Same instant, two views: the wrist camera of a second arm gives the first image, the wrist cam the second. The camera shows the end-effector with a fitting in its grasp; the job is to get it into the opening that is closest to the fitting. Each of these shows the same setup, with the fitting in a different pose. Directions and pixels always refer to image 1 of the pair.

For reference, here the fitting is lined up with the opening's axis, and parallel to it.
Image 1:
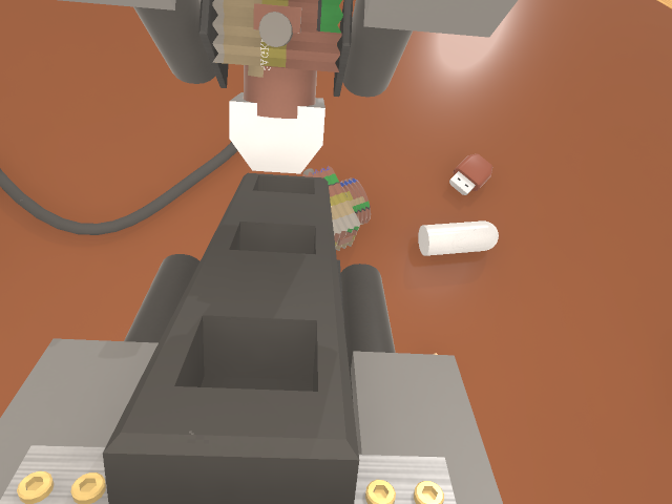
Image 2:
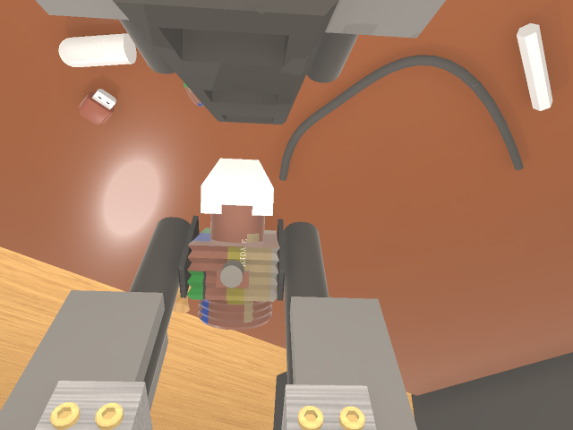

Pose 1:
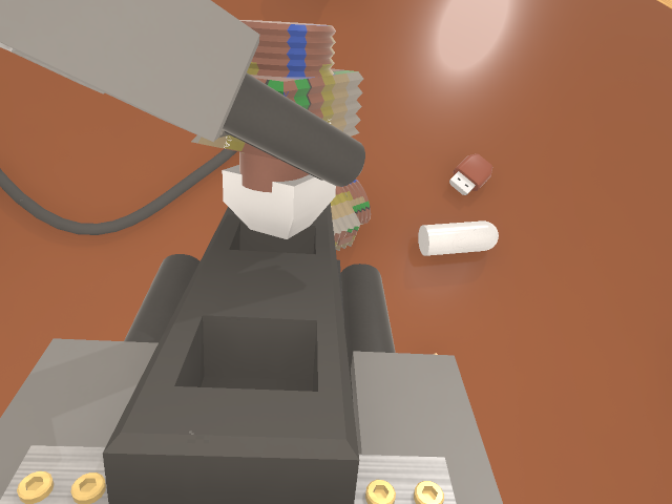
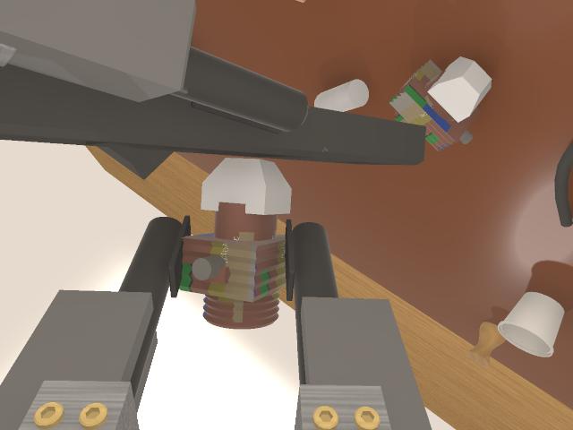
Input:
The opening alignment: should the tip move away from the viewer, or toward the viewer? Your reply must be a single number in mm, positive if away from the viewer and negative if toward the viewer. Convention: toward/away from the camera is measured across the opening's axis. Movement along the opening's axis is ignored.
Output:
-3.4
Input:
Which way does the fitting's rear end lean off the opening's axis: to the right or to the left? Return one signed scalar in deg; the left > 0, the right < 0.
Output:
+1
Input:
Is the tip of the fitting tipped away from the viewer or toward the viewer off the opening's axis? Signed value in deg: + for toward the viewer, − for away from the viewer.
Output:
-2
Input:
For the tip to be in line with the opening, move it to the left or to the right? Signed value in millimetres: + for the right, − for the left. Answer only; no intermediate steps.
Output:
-1.4
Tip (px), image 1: (280, 227)

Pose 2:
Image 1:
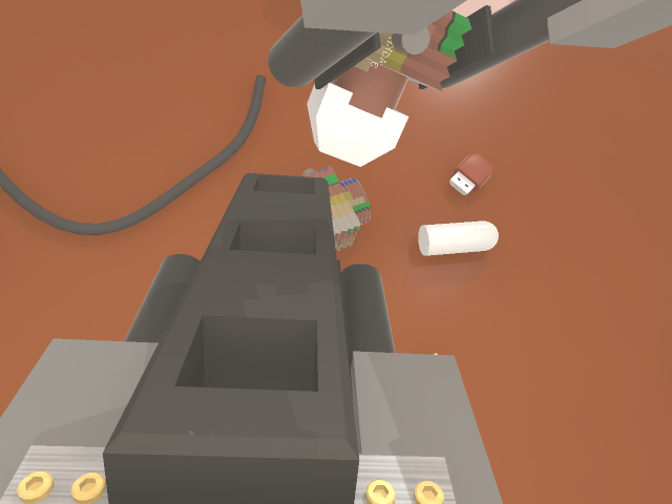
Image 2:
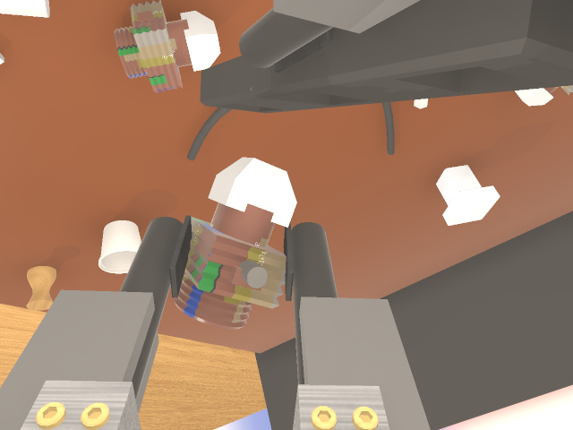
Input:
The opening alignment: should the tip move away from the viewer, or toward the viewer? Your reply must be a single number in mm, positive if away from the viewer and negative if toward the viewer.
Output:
-8.4
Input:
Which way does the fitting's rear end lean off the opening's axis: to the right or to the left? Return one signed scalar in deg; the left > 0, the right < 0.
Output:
-18
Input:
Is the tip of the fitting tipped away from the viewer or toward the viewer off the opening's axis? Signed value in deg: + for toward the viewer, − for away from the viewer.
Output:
+1
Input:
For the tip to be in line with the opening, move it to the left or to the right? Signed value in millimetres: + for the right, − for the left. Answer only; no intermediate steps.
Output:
-16.4
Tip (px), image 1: (336, 153)

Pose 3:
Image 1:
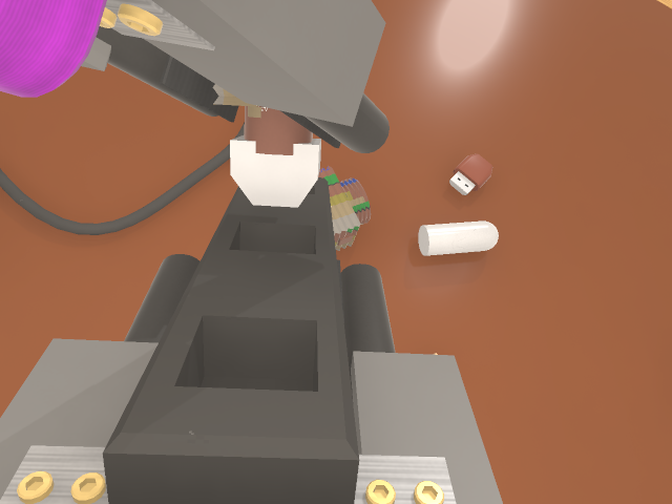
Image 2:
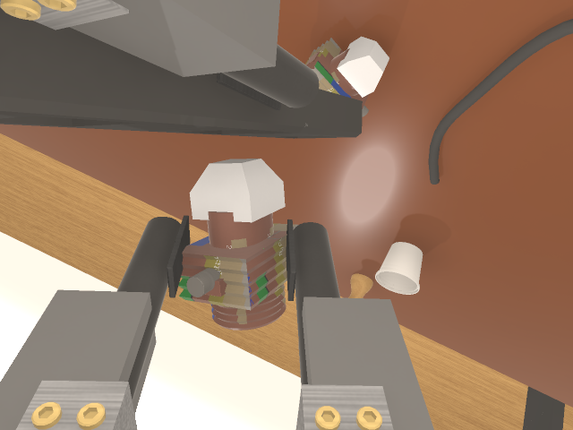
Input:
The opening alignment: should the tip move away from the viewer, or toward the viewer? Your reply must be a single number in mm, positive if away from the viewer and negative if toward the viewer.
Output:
-4.0
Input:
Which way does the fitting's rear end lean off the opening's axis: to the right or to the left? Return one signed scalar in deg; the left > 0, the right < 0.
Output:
+1
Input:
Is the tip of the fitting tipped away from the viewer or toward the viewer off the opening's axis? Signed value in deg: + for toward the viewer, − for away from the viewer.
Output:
+6
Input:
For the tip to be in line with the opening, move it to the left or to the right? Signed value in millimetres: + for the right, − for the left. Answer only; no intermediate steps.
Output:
-0.3
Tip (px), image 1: (277, 202)
